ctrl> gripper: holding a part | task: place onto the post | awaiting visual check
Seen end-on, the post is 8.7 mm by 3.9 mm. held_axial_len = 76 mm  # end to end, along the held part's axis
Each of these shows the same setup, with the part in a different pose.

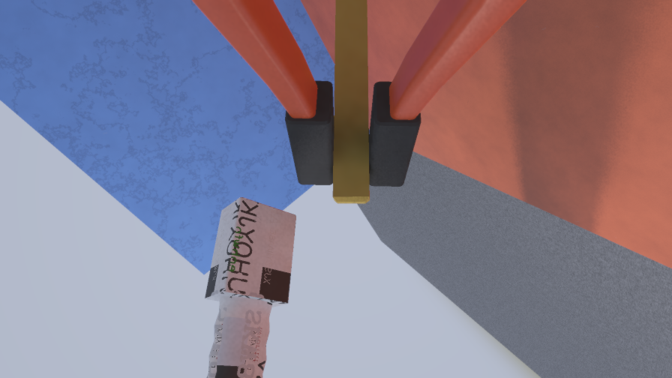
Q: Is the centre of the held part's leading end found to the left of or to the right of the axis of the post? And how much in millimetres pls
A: left, 22 mm

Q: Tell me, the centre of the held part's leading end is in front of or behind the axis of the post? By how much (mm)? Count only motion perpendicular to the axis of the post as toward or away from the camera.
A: behind, 6 mm

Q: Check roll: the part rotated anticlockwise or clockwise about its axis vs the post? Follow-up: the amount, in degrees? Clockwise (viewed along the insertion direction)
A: clockwise, 44°

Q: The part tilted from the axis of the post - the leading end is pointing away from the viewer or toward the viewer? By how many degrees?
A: away, 11°

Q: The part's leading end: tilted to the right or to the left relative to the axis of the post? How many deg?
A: right, 3°

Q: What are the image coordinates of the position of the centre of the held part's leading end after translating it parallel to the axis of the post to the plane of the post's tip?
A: (259, 205)

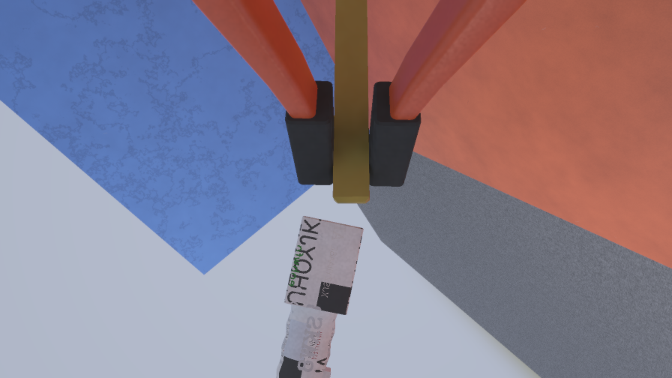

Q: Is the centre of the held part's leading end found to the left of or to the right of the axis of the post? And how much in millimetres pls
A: left, 5 mm

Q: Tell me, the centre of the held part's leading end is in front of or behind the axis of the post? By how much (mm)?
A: behind, 9 mm

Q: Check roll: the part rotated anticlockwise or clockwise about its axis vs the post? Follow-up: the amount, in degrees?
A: clockwise, 10°

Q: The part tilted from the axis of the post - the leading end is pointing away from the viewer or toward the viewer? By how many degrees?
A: toward, 10°

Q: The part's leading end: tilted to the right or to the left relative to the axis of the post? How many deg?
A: right, 11°

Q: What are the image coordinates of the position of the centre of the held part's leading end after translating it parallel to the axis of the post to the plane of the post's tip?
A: (332, 210)

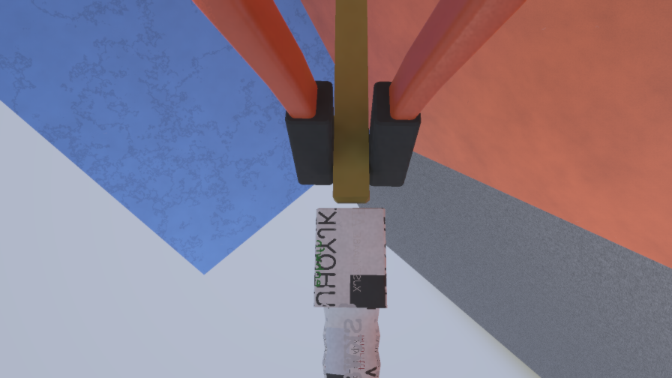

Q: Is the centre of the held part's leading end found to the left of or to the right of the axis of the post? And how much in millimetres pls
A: 0 mm

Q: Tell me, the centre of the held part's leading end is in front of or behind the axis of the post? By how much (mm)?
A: 0 mm

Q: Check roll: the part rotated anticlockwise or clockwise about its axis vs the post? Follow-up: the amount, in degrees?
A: 0°

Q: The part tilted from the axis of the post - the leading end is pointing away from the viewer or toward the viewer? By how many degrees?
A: 0°

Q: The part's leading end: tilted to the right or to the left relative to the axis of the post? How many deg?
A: 0°

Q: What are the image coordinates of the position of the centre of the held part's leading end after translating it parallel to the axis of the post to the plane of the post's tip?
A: (351, 202)

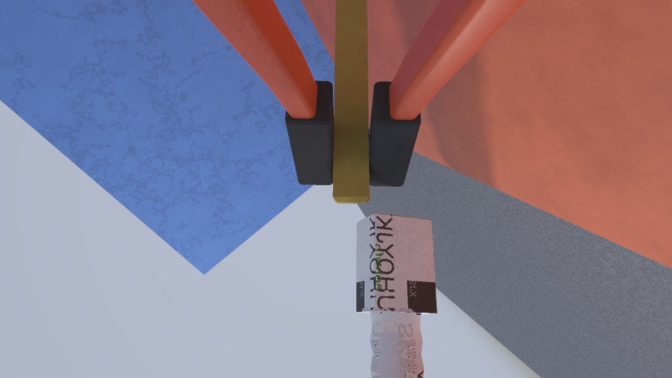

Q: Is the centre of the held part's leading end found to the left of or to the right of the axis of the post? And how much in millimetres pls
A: right, 10 mm

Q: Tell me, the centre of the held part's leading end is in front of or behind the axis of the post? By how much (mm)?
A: behind, 5 mm

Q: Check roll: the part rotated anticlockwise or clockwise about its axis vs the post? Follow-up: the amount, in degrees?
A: clockwise, 26°

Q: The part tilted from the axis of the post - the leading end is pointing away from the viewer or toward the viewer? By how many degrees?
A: away, 4°

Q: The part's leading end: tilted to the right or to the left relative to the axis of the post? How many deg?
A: 0°

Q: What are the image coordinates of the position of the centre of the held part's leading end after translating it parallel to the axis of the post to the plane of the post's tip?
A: (392, 206)

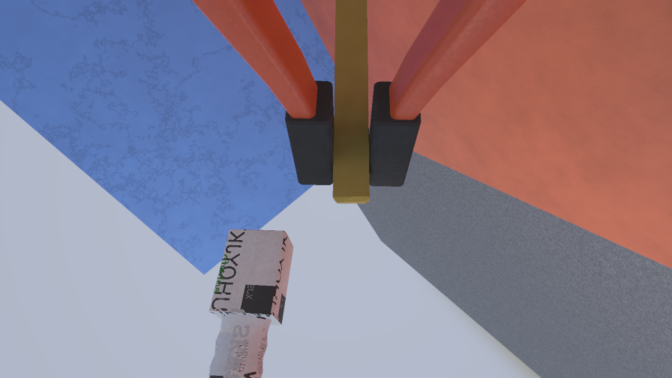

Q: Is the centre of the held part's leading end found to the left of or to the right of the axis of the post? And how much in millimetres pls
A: left, 22 mm

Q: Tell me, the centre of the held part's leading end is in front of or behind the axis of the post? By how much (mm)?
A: behind, 17 mm

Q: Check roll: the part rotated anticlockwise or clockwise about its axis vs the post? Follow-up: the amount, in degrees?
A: anticlockwise, 2°

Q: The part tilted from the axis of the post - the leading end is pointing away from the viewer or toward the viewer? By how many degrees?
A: away, 15°

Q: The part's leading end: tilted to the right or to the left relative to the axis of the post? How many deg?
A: right, 6°

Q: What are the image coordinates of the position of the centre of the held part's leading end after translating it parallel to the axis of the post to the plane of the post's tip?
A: (264, 214)

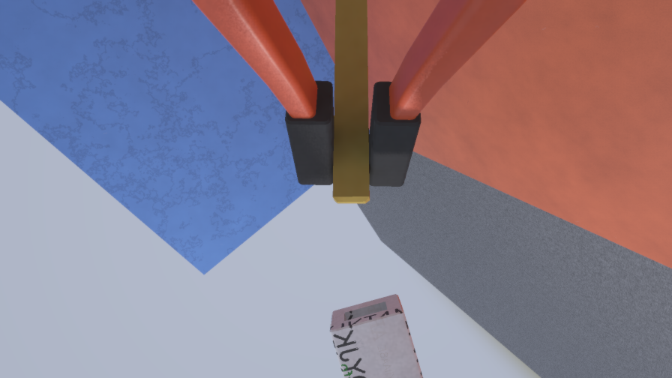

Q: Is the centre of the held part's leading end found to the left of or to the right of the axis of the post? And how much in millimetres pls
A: right, 3 mm

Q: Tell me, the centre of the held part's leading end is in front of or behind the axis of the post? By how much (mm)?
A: in front, 3 mm

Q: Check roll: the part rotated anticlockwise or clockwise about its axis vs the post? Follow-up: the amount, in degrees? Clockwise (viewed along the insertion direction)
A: clockwise, 1°

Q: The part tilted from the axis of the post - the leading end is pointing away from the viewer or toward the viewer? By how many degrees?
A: toward, 20°

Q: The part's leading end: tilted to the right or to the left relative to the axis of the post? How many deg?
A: left, 16°

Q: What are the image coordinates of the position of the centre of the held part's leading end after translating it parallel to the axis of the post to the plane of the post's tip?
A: (364, 199)

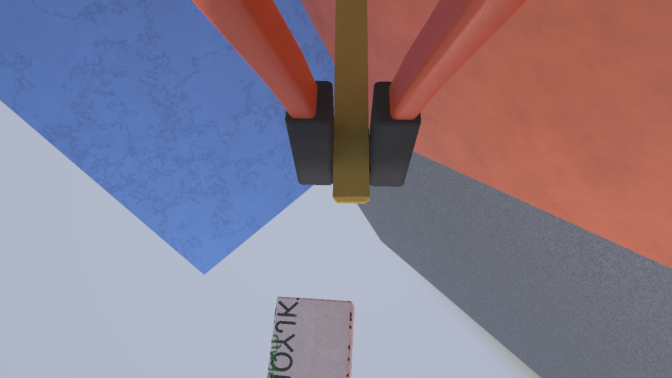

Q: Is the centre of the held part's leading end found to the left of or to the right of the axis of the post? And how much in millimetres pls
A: left, 7 mm

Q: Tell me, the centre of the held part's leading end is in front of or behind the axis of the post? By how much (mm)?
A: in front, 3 mm

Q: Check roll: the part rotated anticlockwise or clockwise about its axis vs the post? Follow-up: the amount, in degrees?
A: 0°

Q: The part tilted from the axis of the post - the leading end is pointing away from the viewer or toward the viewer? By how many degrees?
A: away, 6°

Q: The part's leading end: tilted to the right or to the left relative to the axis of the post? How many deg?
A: right, 3°

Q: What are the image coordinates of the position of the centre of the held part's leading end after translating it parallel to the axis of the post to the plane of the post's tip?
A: (319, 198)

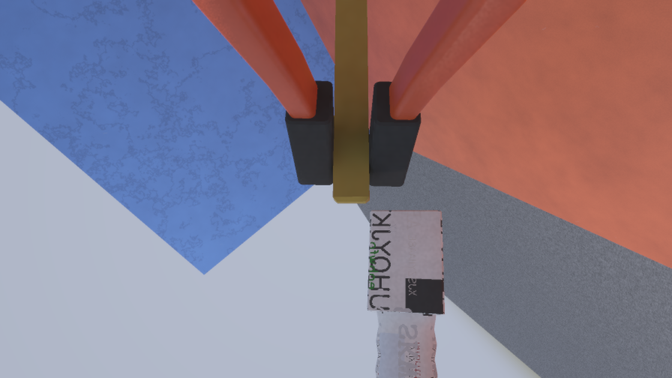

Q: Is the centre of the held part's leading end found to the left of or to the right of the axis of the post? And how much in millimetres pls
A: right, 13 mm

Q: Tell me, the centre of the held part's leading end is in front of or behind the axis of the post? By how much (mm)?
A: 0 mm

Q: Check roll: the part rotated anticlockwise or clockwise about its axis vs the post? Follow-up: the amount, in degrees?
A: anticlockwise, 6°

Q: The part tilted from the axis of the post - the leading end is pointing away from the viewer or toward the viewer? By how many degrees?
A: away, 4°

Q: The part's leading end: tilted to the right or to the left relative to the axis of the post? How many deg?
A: right, 2°

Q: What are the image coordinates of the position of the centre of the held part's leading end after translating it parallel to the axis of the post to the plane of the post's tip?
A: (405, 201)
